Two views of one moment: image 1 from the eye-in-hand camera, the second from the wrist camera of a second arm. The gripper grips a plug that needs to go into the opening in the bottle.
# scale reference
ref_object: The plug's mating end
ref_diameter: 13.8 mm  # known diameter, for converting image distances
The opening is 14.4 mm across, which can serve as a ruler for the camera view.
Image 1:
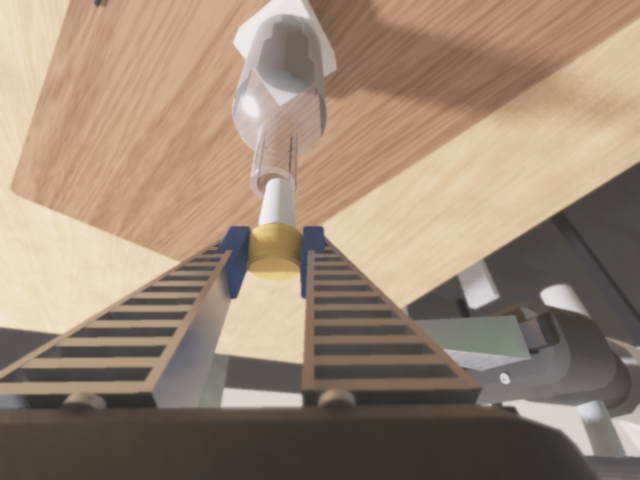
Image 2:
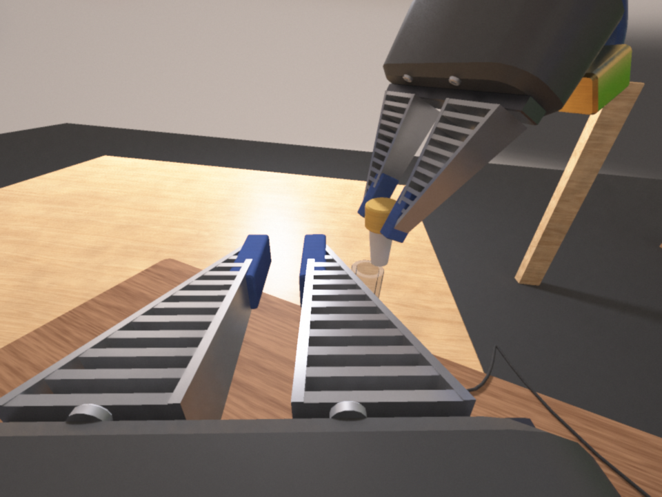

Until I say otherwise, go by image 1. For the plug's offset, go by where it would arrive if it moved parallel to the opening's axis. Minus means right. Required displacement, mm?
3 mm

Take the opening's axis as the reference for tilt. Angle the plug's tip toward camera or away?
away

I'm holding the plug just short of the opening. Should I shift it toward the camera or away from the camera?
I should shift it away from the camera.
